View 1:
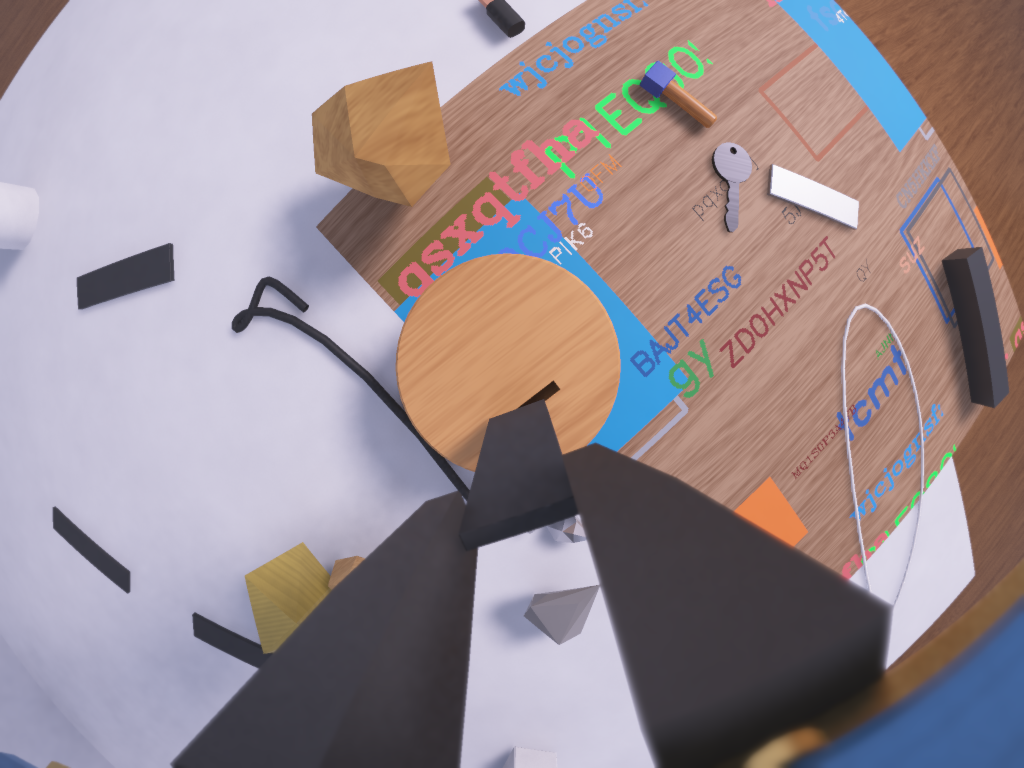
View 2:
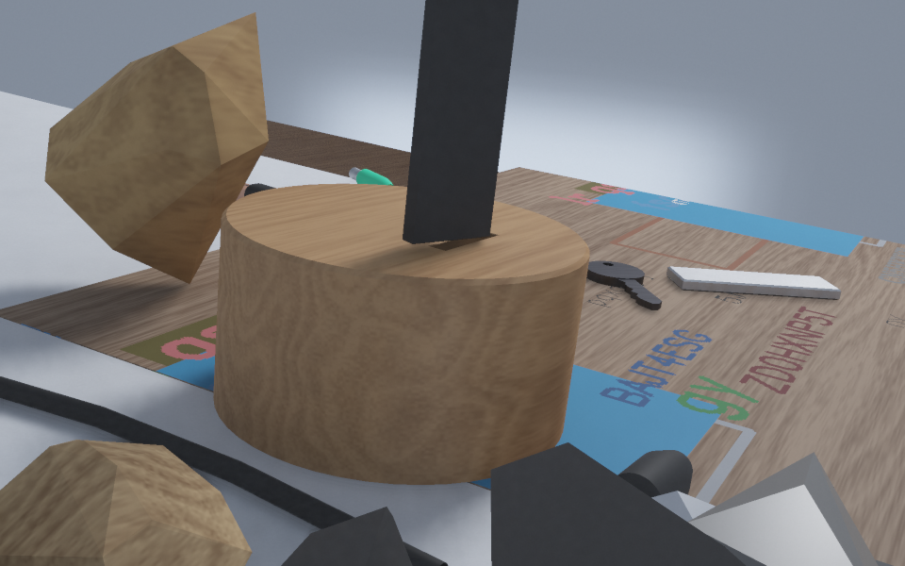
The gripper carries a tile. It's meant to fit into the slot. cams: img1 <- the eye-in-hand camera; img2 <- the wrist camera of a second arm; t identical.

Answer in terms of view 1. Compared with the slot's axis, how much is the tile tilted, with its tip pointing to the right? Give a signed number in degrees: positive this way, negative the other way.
0
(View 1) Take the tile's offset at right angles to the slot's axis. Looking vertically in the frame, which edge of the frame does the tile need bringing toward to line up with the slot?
The top edge
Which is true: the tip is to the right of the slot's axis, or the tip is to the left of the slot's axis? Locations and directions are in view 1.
Left
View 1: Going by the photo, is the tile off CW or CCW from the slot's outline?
It's off 18° CW.
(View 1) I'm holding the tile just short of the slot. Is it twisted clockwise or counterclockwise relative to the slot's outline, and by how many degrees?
Clockwise, 18 degrees.
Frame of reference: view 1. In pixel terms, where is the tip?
[518, 413]
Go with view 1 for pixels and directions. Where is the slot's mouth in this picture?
[533, 403]
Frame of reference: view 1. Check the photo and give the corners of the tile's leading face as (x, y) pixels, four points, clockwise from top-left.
[489, 418], [544, 398], [547, 408], [492, 427]
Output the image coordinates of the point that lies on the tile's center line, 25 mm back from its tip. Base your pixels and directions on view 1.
[518, 429]
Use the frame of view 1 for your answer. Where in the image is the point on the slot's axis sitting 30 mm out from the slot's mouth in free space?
[536, 421]
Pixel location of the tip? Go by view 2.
[446, 238]
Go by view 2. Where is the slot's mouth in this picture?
[464, 240]
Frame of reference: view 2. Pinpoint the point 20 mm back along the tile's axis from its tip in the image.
[457, 147]
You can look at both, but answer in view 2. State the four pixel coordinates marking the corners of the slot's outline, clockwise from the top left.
[429, 245], [482, 230], [498, 234], [445, 250]
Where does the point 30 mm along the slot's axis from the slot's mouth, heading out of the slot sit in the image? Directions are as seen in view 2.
[480, 105]
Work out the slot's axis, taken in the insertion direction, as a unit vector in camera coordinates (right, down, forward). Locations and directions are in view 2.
[-0.11, 0.95, 0.29]
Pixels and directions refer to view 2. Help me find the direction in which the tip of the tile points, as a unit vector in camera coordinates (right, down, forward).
[-0.11, 0.95, 0.29]
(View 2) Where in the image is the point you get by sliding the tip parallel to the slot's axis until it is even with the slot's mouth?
[446, 244]
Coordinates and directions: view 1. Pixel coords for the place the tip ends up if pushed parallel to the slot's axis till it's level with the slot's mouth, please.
[518, 412]
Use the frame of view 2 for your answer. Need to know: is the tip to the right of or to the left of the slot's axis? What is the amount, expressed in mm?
3.9 mm left
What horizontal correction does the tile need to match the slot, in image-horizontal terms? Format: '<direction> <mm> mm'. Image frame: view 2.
right 3.9 mm
